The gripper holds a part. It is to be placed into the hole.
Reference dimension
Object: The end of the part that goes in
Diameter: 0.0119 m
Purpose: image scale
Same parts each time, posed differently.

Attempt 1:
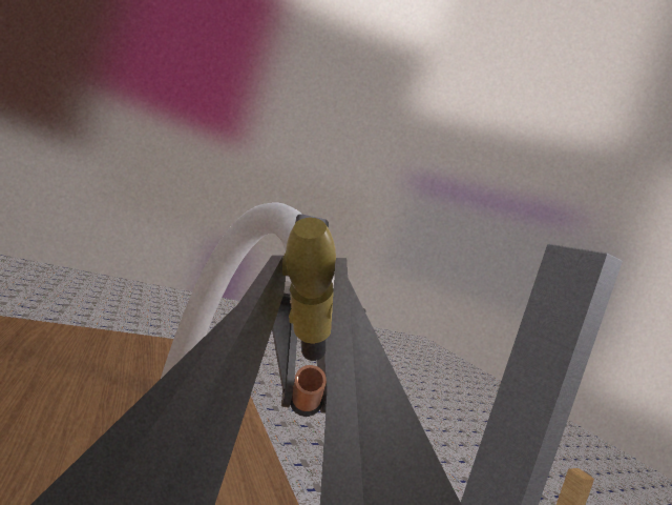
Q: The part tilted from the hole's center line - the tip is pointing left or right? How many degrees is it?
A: 7 deg right

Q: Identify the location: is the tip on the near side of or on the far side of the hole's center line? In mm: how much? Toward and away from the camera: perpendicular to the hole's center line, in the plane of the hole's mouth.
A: 2 mm to the far side

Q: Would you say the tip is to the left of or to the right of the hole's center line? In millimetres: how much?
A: 1 mm left

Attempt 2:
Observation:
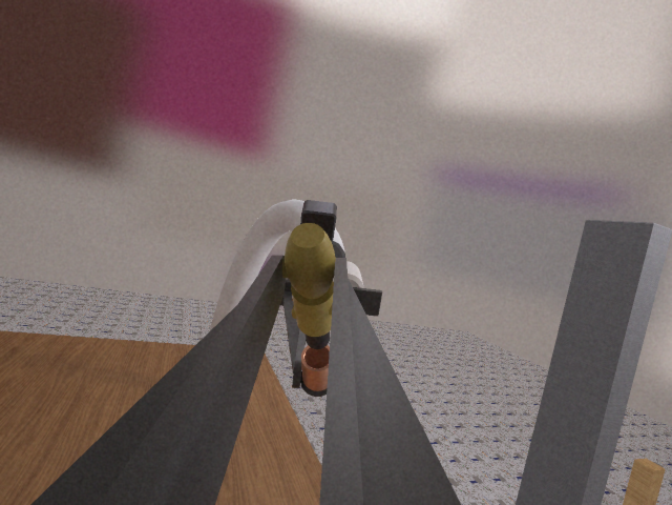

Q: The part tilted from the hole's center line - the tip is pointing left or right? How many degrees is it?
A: 2 deg right

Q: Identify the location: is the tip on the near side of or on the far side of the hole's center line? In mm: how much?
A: 4 mm to the far side

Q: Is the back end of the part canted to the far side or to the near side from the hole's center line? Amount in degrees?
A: 7 deg to the near side

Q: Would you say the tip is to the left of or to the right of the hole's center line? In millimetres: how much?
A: 0 mm

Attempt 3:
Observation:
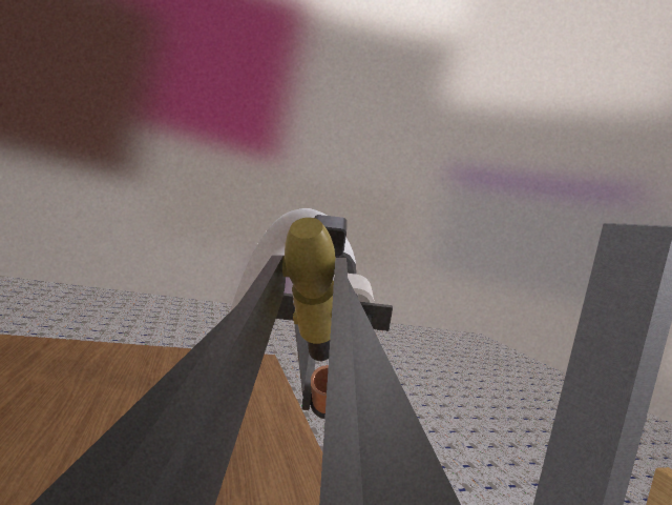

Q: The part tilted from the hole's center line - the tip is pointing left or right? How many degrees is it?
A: 2 deg right

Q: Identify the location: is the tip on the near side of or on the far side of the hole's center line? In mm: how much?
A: 5 mm to the far side

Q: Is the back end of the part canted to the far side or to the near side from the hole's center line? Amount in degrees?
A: 0 deg

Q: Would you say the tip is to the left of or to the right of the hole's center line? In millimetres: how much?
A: 2 mm left

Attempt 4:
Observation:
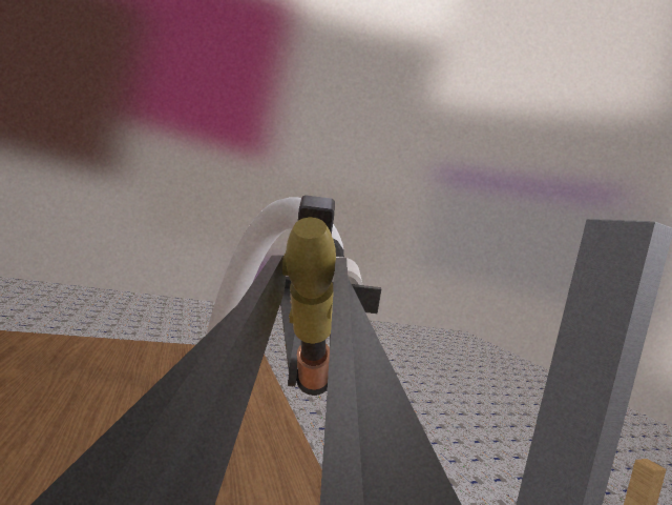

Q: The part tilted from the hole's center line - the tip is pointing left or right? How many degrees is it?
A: 0 deg

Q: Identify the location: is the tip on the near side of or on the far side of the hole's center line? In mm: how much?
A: 0 mm

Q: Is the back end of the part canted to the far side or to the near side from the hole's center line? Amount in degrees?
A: 0 deg

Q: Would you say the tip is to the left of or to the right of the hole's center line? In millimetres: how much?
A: 0 mm

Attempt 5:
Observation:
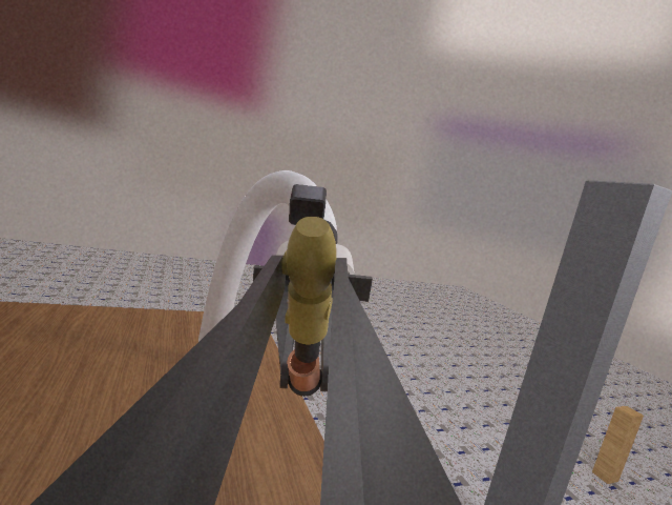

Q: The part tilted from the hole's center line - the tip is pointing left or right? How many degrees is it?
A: 4 deg left

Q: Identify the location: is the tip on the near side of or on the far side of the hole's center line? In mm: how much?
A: 2 mm to the near side

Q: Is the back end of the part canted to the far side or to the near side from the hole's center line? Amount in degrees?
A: 8 deg to the far side

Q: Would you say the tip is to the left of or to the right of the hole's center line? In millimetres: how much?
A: 2 mm right

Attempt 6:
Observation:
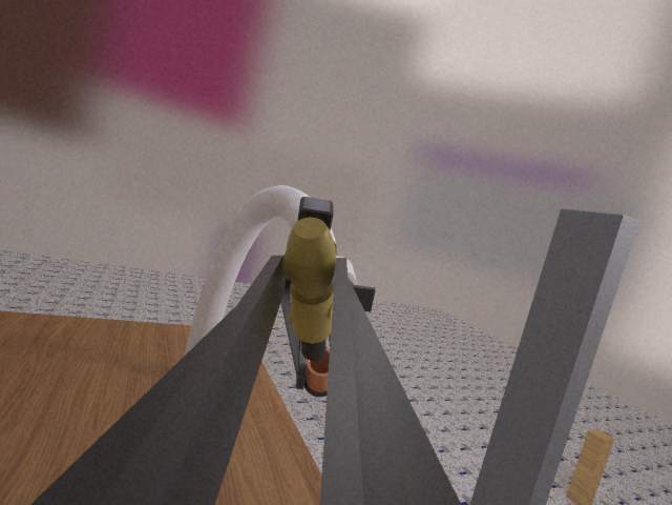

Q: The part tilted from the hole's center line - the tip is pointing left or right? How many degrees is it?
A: 4 deg right

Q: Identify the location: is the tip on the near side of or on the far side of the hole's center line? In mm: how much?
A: 5 mm to the near side

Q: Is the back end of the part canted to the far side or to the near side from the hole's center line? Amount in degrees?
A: 4 deg to the far side

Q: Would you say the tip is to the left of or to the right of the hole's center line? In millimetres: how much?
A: 5 mm left

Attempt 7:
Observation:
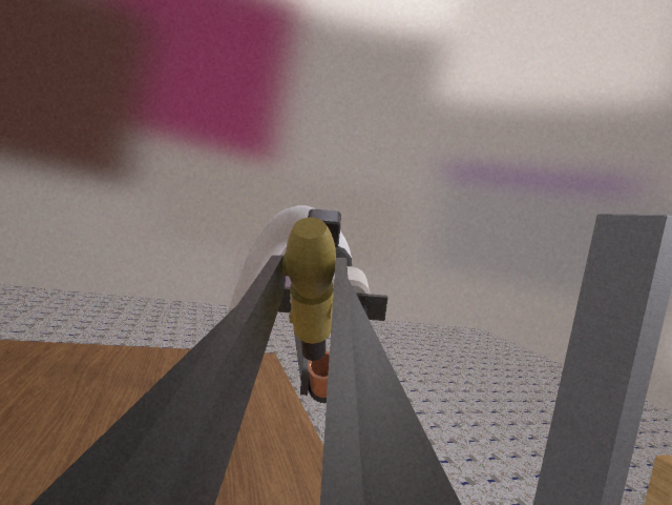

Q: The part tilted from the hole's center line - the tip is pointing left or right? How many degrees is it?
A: 2 deg left

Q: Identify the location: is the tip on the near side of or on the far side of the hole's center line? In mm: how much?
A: 3 mm to the near side

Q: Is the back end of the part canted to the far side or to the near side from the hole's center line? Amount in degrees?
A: 0 deg

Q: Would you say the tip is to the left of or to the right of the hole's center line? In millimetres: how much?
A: 4 mm left

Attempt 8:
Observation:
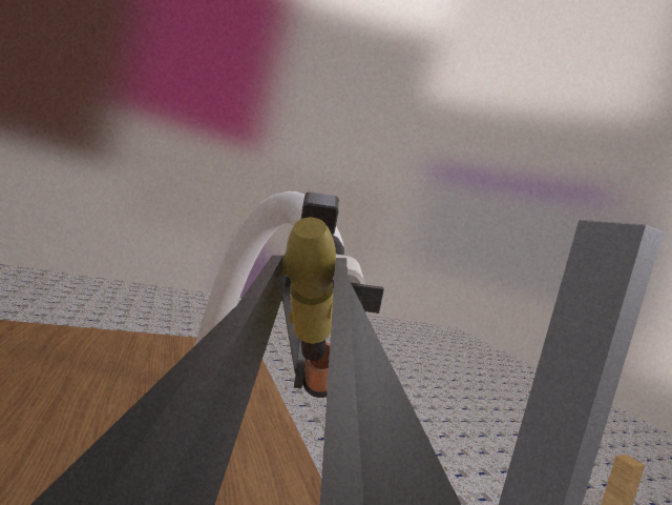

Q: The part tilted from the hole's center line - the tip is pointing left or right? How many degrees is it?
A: 2 deg right

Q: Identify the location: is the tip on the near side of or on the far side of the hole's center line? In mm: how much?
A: 2 mm to the far side

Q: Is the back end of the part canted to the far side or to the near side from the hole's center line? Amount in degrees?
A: 1 deg to the far side

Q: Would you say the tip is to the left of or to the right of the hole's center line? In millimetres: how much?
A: 4 mm left
